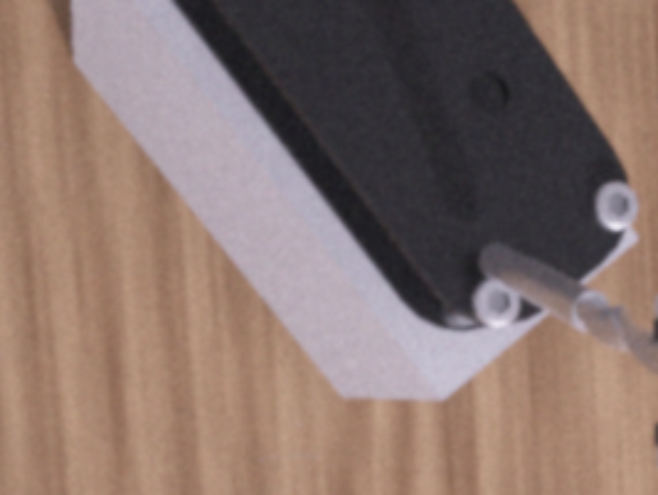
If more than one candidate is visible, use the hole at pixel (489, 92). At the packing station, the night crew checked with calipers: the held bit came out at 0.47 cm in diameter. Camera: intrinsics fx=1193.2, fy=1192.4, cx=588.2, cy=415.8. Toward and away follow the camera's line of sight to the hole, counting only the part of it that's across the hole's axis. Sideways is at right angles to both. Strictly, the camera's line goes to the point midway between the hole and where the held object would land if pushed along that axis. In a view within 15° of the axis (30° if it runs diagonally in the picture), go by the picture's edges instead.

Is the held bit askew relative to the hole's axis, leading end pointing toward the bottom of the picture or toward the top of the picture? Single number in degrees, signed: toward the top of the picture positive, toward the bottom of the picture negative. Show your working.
Leading end at [494, 260]
30 mm back along its center line: [585, 309]
If it were straight, that would be at [581, 232]
The difference has a component of 69.9 px toward the bottom of the picture
At about 9.05 px/mm, that's 69.9 / 9.05 = 7.7 mm
Its back end leans asin(7.7 / 30) = 15° that way, so its leading end points toward the top of the picture
Answer: 15
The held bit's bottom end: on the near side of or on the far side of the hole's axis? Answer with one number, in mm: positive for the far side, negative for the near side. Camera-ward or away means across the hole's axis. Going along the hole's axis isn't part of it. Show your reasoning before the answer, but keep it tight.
Leading end at [494, 260], hole at [489, 92]
Gap along the axis ≈ 4.0 mm
Pushed straight in, it lands at [485, 263]
Its miss has a component of 82.3 px to the near side
Scale that way ≈ 6.89 px/mm
Offset = 82.3 / 6.89 = 11.9 mm
Answer: -11.9
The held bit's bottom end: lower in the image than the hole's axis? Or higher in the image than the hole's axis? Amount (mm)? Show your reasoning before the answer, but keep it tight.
Leading end at [494, 260], hole at [489, 92]
Gap along the axis ≈ 4.0 mm
Pushed straight in, it lands at [485, 263]
Its miss has a component of 149.3 px toward the bottom of the picture
Scale that way ≈ 7.53 px/mm
Offset = 149.3 / 7.53 = 19.8 mm
Answer: 19.8 mm lower
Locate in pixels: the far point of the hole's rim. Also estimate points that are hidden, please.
[506, 83]
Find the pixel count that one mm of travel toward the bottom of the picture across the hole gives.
7.6
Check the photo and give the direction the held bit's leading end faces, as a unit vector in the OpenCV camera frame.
[-0.41, -0.30, 0.86]
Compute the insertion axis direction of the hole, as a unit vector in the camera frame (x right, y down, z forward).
[-0.39, -0.02, 0.92]
